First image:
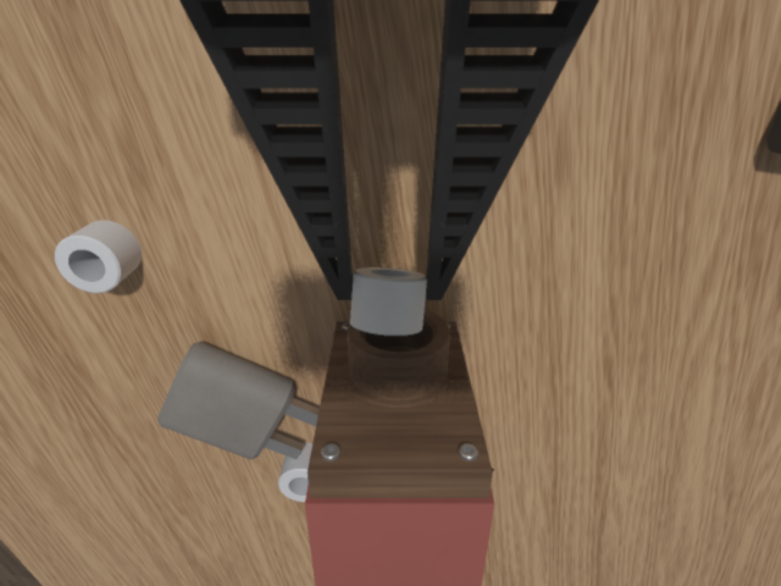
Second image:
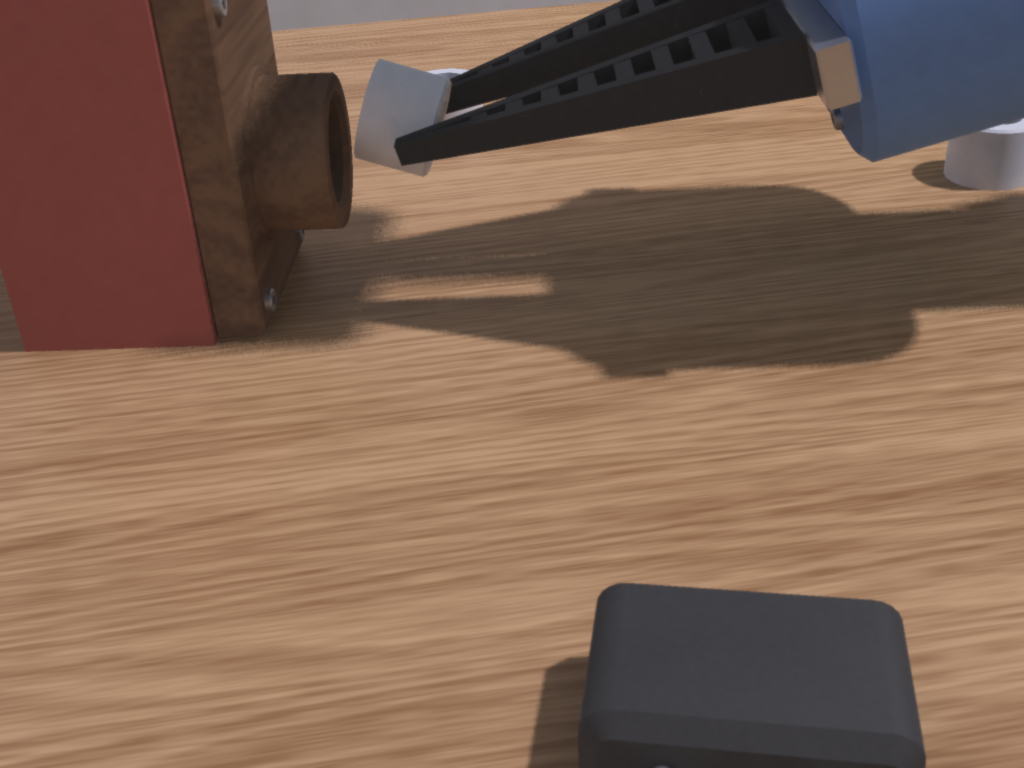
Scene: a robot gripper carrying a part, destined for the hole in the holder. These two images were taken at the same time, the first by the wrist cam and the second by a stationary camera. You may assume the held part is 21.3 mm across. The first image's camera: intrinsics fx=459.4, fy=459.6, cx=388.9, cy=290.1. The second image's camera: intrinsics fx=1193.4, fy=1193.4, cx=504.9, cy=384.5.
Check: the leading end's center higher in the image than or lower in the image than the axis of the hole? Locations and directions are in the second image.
higher
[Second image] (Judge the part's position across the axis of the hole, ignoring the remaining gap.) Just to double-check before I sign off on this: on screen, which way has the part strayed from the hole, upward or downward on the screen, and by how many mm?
Upward, 8.6 mm
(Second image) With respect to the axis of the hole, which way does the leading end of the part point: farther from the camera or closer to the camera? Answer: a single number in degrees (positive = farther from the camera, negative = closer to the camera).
-1.2
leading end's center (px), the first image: [386, 324]
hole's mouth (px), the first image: [398, 329]
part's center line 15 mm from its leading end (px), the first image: [390, 274]
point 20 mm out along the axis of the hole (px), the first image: [399, 272]
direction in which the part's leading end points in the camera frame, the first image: [-0.08, 0.98, 0.19]
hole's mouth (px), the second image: [339, 151]
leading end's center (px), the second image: [368, 108]
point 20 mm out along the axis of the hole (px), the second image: [433, 147]
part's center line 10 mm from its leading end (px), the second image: [413, 121]
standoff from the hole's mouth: 6.5 mm
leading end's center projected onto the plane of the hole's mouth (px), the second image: [337, 110]
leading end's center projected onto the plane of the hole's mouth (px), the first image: [386, 343]
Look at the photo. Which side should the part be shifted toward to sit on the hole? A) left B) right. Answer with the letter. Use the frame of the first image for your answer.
B
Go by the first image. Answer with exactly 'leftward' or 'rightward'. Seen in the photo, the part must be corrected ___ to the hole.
rightward
